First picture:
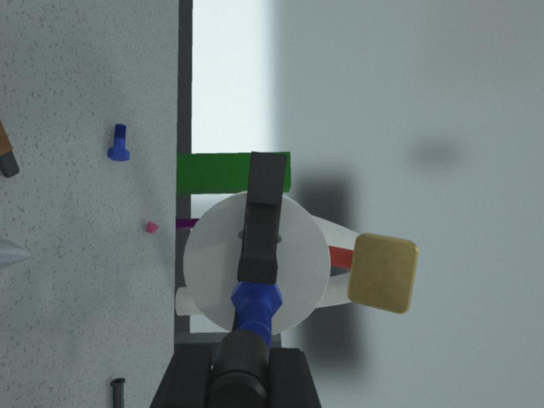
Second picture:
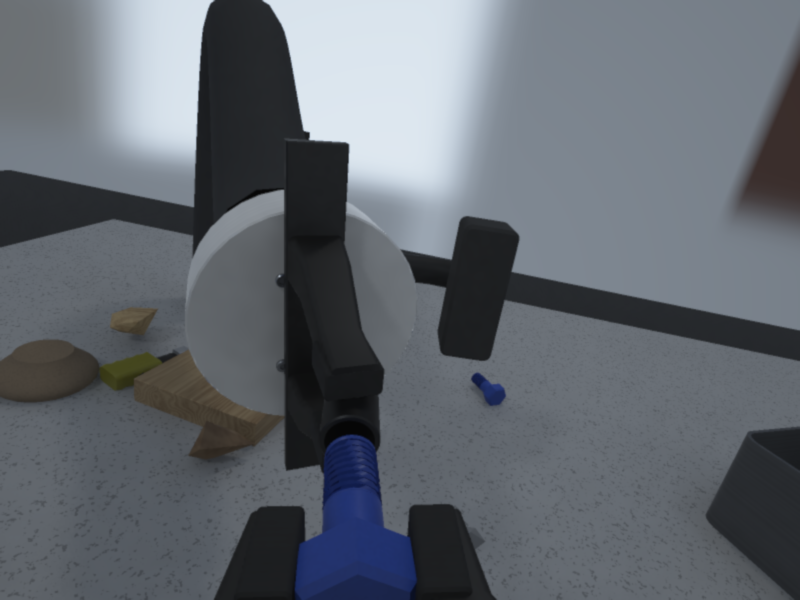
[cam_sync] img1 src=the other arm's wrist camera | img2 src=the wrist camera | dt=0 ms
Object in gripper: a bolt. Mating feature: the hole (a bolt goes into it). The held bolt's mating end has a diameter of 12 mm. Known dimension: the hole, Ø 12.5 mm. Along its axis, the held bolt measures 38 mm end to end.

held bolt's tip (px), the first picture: (253, 338)
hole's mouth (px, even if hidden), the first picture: (242, 353)
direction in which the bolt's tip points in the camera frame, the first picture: [0.02, 0.14, -0.99]
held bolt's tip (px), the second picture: (350, 455)
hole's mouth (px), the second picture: (349, 441)
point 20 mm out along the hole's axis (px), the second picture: (346, 504)
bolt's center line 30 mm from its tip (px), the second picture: (355, 573)
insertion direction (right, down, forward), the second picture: [-0.07, -0.38, 0.92]
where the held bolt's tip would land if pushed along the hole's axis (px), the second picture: (351, 431)
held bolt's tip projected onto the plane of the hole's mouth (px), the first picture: (253, 352)

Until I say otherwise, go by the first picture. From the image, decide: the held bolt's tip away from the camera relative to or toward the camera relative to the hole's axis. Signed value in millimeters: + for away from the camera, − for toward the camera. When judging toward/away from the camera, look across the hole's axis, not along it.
-0.4

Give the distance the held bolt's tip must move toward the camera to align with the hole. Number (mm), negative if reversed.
-0.4

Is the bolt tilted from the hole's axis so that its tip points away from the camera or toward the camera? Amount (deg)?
away, 3°

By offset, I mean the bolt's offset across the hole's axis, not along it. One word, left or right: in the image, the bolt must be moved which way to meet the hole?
left

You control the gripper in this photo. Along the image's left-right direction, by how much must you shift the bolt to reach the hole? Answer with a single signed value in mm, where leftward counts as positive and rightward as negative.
+3.0 mm

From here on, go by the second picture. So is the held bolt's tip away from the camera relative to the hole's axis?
no
